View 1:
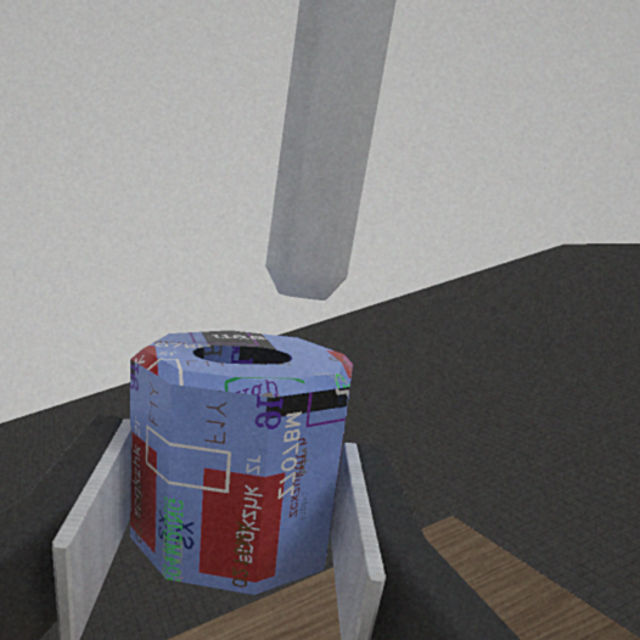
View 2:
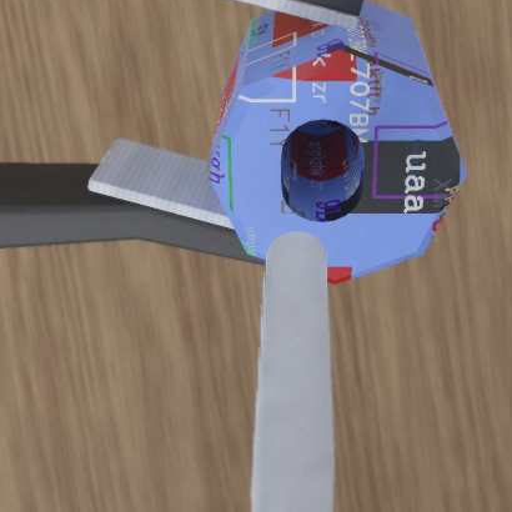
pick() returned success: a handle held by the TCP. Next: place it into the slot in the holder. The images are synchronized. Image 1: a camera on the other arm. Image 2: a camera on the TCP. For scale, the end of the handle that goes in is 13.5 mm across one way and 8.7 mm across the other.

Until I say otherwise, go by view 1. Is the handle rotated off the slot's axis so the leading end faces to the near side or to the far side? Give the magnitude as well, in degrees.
Near side, 1°
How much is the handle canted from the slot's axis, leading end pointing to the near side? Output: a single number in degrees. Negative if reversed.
1
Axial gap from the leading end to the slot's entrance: 11.1 mm
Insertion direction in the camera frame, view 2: [0.00, -0.43, 0.90]
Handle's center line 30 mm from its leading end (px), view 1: (333, 90)
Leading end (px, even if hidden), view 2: (294, 255)
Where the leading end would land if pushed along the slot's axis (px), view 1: (295, 362)
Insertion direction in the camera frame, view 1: [-0.08, 0.93, 0.36]
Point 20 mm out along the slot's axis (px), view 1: (251, 234)
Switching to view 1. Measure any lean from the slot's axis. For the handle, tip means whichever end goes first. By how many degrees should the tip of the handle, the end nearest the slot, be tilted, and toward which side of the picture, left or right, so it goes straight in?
3° to the right
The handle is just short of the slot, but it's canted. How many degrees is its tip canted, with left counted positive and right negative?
+3°
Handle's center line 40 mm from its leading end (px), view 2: (292, 450)
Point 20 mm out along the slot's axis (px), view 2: (325, 235)
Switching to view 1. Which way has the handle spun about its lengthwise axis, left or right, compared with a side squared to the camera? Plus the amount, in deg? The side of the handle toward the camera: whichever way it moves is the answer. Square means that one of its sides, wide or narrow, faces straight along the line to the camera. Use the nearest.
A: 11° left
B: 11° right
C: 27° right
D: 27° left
B
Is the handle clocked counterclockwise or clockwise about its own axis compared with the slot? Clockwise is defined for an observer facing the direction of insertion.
Clockwise
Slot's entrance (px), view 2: (322, 171)
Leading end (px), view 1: (302, 296)
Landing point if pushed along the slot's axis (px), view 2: (295, 220)
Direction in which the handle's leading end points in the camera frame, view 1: [-0.13, 0.93, 0.34]
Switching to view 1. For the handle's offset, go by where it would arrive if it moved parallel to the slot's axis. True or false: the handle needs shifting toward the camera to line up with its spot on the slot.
False
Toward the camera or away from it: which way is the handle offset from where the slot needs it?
Toward
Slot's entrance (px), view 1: (243, 354)
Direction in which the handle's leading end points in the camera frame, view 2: [0.00, -0.48, 0.88]
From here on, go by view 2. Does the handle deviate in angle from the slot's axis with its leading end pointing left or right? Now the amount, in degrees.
0°
